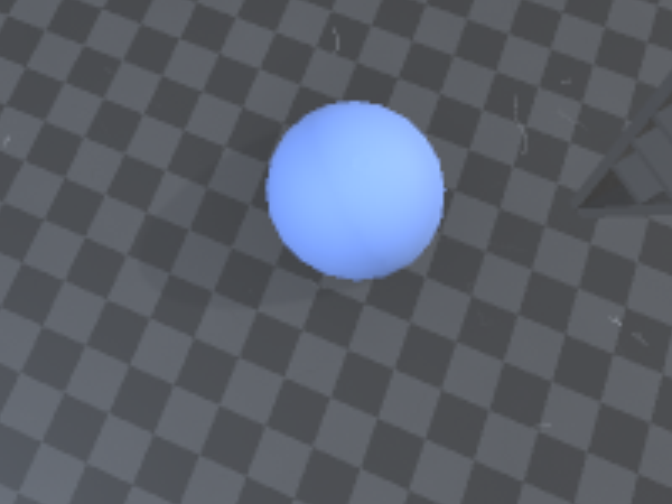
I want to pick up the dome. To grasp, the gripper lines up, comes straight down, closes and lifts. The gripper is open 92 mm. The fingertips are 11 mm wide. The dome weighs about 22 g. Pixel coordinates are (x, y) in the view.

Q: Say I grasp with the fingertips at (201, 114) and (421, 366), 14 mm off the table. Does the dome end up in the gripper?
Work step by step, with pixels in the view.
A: Way in: clear.
The fingers overlap it by 6 mm from their tips.
They meet a corner or a slope.
That's too steep for friction to hold.
Answer: No
